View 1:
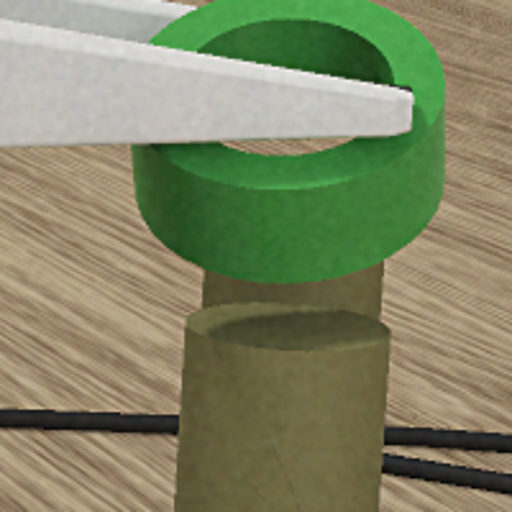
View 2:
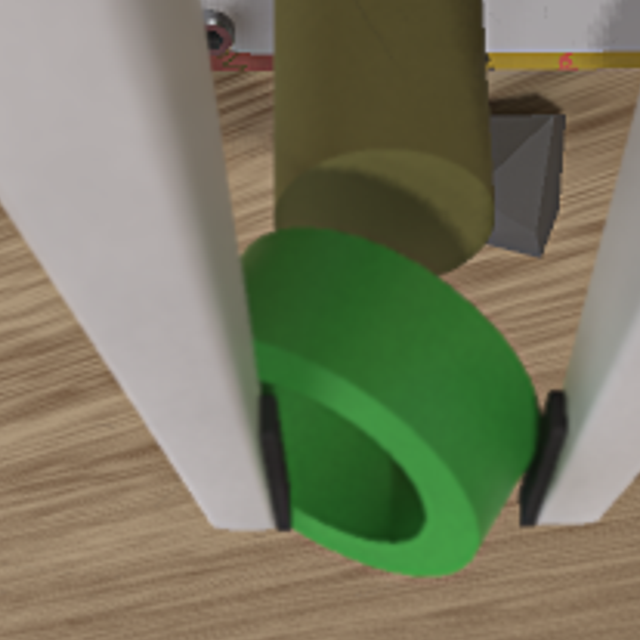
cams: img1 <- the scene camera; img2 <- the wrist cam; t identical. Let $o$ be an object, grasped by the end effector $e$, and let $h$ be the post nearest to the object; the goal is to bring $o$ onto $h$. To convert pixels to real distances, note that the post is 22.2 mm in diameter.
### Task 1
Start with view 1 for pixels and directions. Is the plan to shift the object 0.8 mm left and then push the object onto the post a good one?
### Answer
No. That move goes the wrong way. Swing the object's back end 5 degrees right and 30 degrees to the far side, pivoting on its leading end. Move the object 0.8 mm right. Then push it straight on.
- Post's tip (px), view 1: [288, 326]
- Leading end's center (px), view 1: [290, 179]
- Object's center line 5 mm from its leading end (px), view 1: [288, 143]
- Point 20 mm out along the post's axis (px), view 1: [300, 143]
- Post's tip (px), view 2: [384, 223]
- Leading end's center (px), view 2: [386, 362]
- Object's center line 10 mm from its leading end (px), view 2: [334, 441]
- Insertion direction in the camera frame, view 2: [-0.03, -0.96, 0.29]
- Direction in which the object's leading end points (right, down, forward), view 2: [0.48, -0.81, 0.34]
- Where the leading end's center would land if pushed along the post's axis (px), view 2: [382, 218]
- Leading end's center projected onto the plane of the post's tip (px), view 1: [280, 326]

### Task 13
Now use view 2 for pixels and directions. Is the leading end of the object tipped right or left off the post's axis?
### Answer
Right

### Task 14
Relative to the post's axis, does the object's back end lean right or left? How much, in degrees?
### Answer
30 degrees left

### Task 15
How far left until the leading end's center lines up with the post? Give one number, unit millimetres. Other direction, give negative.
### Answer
-0.2
